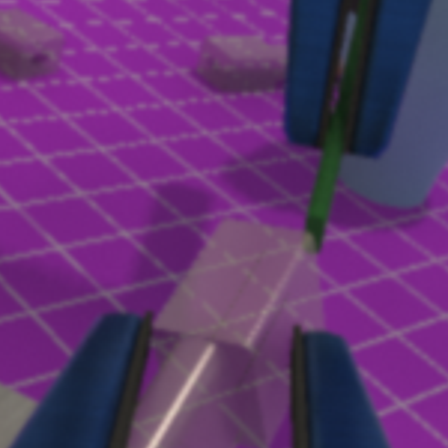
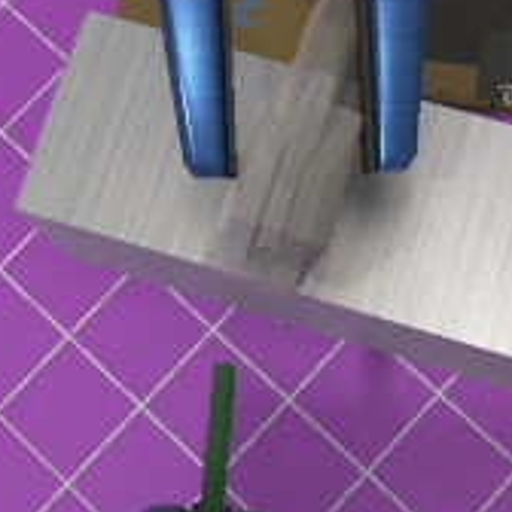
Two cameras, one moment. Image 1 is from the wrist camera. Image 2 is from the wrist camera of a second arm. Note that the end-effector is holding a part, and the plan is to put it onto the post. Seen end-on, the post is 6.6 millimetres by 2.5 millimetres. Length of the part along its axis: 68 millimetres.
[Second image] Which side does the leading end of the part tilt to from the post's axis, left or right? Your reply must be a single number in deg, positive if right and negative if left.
-11

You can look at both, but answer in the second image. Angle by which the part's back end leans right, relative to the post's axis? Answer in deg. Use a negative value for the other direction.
11

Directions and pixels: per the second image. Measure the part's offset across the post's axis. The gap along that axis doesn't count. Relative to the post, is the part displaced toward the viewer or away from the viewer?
Toward the viewer

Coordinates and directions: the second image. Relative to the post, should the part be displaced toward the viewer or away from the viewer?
Away from the viewer

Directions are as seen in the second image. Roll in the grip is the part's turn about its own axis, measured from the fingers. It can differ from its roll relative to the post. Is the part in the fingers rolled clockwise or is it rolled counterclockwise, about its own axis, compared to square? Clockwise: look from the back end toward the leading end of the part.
counterclockwise

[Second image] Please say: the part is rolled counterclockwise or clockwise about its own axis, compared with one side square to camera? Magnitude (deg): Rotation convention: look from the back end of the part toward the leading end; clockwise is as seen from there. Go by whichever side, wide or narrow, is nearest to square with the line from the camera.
counterclockwise, 7°

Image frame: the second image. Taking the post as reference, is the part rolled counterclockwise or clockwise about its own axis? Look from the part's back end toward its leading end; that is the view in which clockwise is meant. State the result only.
counterclockwise

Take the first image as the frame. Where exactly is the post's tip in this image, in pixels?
[313, 235]

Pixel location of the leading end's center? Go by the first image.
[275, 275]

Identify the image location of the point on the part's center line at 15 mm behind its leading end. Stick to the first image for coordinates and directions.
[222, 367]

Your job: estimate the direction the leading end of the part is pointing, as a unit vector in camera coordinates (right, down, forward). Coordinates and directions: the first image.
[0.36, -0.55, 0.76]

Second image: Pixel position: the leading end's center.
[261, 261]

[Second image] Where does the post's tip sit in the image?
[224, 373]

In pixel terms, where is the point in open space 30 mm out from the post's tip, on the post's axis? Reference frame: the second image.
[247, 146]

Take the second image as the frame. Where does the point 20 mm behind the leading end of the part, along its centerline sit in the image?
[305, 119]

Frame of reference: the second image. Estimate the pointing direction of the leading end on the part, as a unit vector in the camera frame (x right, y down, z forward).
[-0.25, 0.85, -0.46]

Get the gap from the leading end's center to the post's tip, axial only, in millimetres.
12.2 mm

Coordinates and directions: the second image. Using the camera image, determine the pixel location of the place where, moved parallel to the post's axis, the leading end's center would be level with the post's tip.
[252, 360]

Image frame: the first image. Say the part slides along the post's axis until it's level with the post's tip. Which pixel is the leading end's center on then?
[293, 205]
